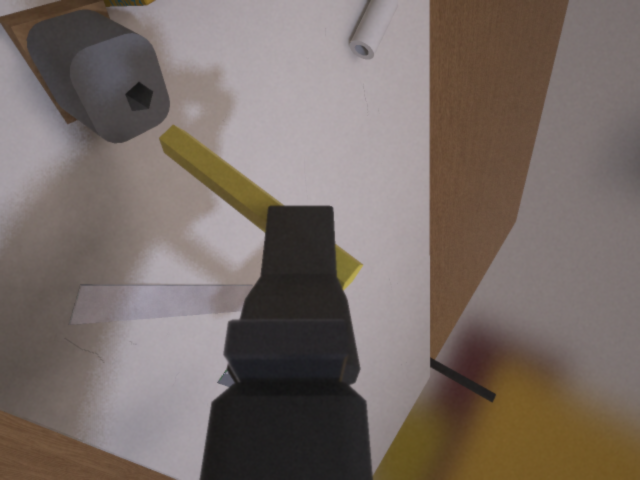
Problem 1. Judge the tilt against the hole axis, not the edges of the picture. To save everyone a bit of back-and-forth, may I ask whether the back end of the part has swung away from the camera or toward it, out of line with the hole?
Away
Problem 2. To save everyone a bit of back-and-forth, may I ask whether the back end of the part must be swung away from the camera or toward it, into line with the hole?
Toward
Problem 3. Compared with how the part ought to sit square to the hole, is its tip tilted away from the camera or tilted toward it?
Toward it
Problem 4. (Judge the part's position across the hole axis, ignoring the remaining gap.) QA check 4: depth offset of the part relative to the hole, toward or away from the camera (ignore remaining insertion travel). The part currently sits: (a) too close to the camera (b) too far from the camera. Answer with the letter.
a
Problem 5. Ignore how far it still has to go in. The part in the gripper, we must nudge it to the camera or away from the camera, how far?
Away from the camera, 7.3 mm.
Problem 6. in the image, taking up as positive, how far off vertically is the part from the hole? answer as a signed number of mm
-7.4 mm
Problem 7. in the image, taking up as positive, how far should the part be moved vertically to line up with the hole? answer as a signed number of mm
+7.4 mm
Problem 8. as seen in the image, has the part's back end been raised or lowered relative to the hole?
it's been lowered.
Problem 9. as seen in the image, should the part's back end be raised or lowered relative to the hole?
it should be raised.
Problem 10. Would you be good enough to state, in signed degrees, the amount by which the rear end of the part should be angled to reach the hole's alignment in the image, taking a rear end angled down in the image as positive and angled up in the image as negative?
-4°
